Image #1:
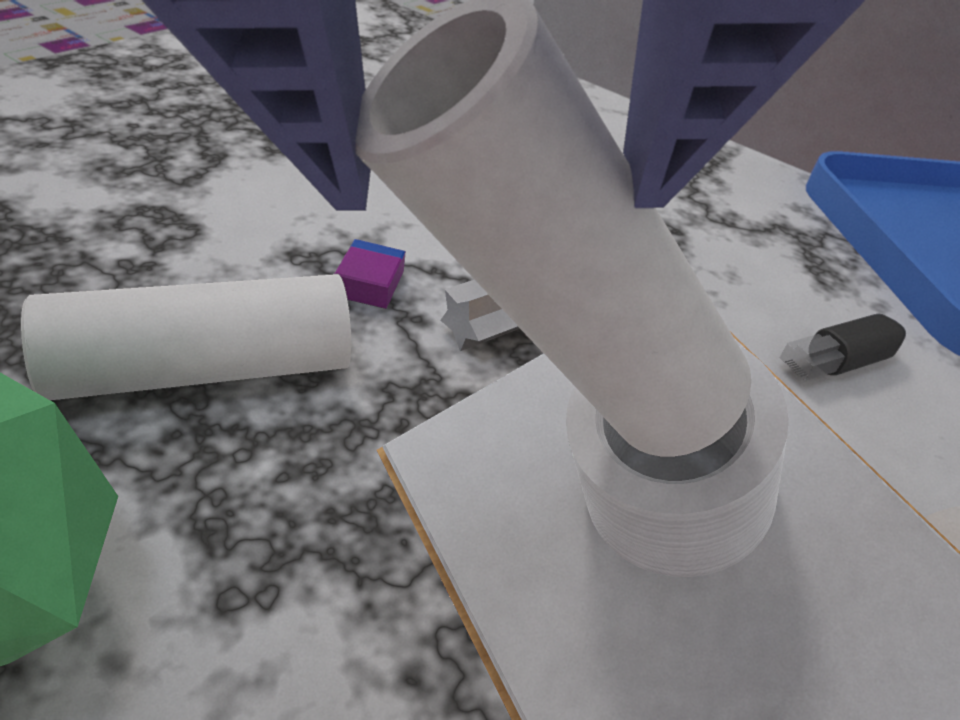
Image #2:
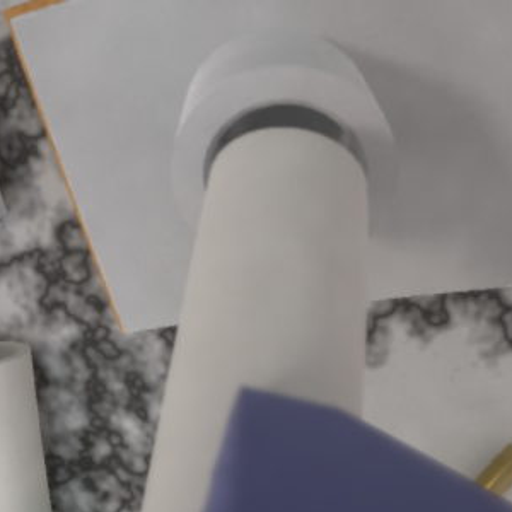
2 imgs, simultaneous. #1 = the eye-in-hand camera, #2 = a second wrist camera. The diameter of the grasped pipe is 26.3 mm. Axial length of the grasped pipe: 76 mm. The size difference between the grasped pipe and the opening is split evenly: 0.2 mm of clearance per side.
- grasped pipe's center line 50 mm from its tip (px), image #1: (544, 215)
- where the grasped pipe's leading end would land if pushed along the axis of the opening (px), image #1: (679, 412)
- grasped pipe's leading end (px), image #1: (678, 390)
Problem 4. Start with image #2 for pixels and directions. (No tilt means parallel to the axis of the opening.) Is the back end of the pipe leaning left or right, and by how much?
Left, 8°
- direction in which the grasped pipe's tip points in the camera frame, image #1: [0.54, 0.51, 0.66]
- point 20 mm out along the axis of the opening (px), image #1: (668, 351)
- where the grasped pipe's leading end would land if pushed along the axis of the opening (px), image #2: (286, 169)
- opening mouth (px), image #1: (672, 414)
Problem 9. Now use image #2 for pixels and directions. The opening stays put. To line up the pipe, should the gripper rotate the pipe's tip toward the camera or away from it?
Rotate the tip 18° away from the camera.
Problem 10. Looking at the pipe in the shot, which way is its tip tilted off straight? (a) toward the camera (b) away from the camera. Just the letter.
a
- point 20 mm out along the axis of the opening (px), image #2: (291, 232)
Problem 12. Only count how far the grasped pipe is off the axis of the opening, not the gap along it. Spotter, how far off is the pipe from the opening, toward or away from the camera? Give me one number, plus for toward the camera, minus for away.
+1.2 mm
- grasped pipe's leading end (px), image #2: (288, 187)
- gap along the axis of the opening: 7.3 mm
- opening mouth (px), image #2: (285, 176)
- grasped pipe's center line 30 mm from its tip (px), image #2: (271, 338)
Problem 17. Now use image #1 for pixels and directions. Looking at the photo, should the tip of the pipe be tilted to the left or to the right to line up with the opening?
To the left.
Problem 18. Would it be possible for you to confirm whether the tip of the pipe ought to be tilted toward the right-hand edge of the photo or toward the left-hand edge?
It ought to be tilted toward the left-hand edge.
